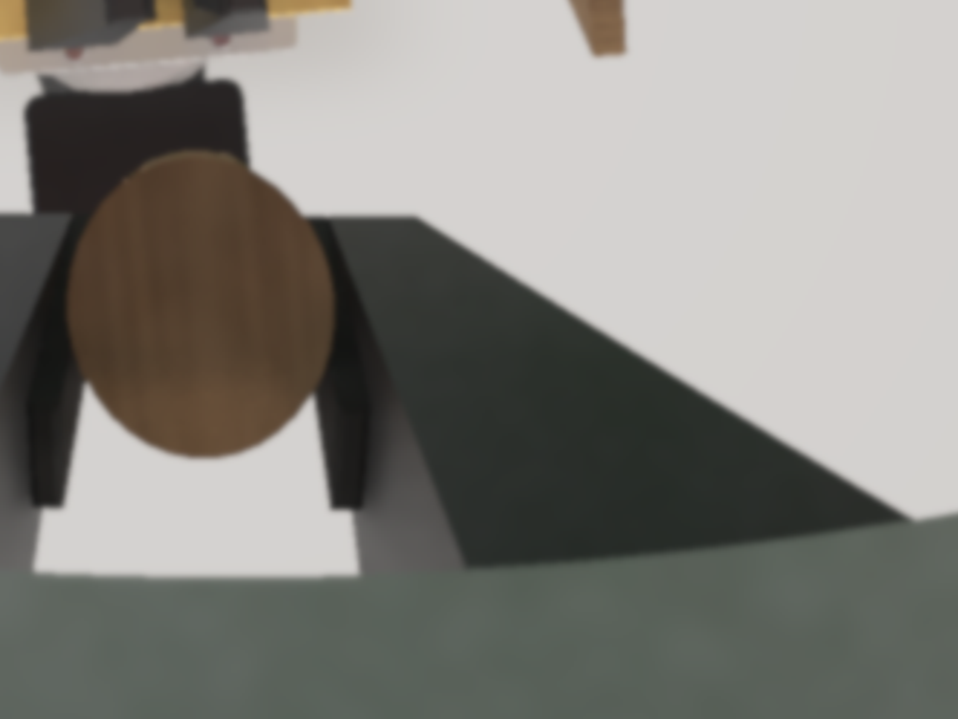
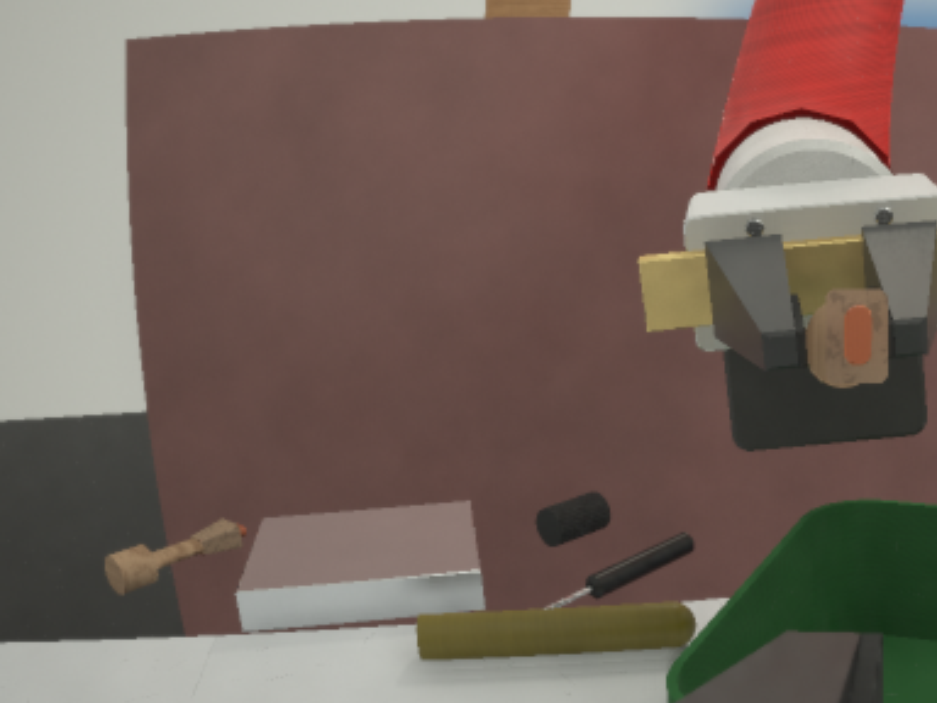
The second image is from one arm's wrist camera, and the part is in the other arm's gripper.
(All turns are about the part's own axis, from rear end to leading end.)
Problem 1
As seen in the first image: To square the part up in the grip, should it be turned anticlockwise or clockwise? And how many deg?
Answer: clockwise, 6°
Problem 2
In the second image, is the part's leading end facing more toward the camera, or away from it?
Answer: toward
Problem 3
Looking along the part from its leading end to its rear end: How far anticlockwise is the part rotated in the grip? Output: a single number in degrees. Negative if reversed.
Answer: -6
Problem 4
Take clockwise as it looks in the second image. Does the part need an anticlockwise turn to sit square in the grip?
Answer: yes
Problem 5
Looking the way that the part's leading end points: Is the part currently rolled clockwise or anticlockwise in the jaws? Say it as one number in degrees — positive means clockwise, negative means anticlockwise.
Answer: -6
